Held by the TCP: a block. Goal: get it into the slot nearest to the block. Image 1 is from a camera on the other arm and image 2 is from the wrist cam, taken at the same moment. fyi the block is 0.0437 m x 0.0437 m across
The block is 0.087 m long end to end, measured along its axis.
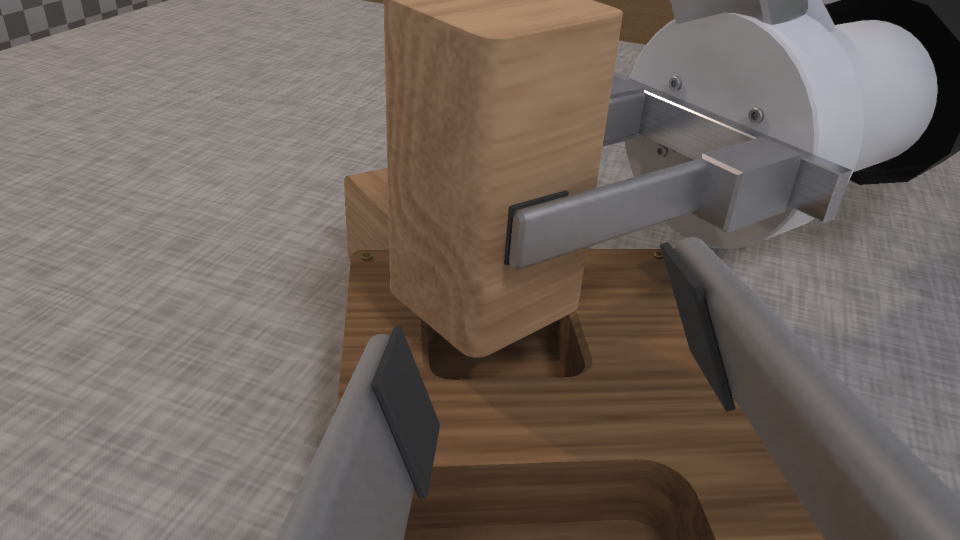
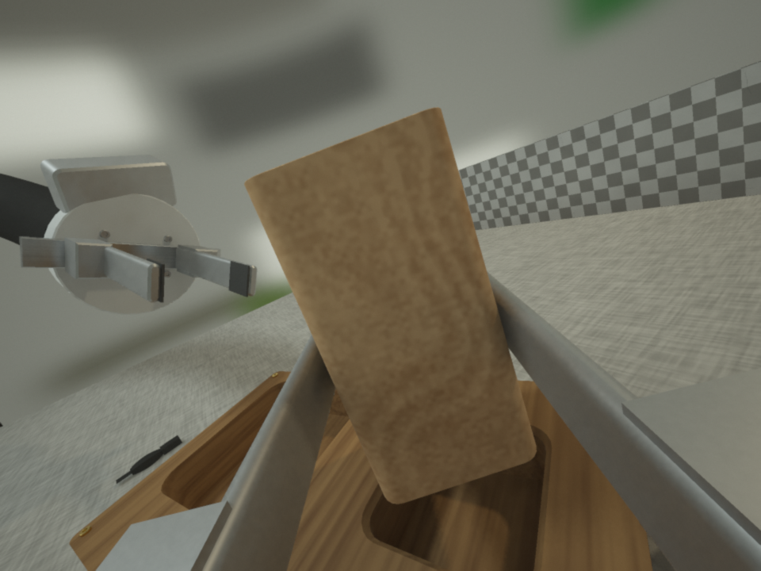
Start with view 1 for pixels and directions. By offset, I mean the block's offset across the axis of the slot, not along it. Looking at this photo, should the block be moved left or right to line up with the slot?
It should be moved right.
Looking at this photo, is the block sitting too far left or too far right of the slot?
It's sitting too far left.
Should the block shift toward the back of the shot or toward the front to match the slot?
Toward the back
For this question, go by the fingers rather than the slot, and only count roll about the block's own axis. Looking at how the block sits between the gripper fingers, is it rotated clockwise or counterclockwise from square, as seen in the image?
Counterclockwise
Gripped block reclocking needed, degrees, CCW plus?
-5°
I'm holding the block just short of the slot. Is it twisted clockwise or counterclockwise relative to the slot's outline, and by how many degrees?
Counterclockwise, 34 degrees.
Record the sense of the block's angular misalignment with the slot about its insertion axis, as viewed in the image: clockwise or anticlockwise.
anticlockwise
